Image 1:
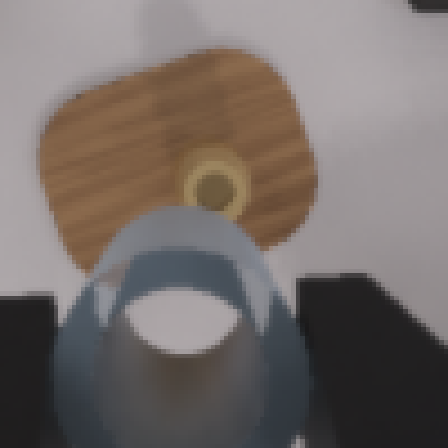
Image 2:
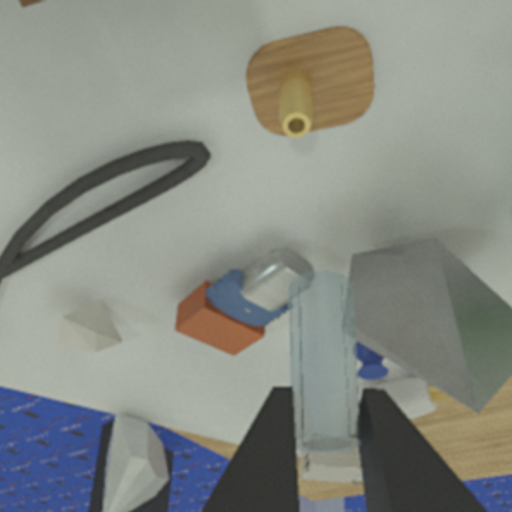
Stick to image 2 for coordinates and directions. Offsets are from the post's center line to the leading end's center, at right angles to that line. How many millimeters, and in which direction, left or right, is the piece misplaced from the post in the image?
6.6 mm, right
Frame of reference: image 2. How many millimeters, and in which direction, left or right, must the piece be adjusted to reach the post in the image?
6.6 mm, left
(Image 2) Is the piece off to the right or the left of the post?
It's off to the right.
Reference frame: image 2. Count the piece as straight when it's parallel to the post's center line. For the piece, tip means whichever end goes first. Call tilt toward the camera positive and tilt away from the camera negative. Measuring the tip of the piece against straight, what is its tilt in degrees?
+6°
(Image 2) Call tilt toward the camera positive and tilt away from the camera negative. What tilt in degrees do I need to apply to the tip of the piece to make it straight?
-6°
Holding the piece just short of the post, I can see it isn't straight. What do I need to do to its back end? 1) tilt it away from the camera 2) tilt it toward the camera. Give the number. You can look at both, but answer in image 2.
2
